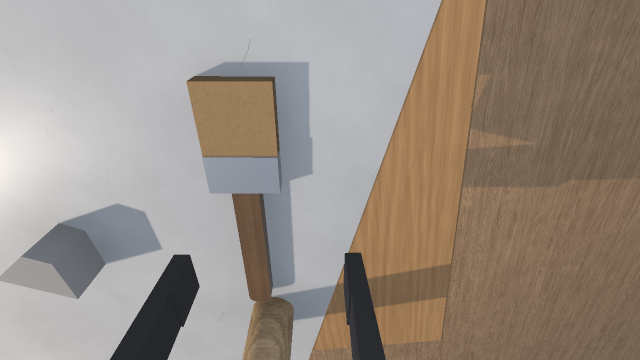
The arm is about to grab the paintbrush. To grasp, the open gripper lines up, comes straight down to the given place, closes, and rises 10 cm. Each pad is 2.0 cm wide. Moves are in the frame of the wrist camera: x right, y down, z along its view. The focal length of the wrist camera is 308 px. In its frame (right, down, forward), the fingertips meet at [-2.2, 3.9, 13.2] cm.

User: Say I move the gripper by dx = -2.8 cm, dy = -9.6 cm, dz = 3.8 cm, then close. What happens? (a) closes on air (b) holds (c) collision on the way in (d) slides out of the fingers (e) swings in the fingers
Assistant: b
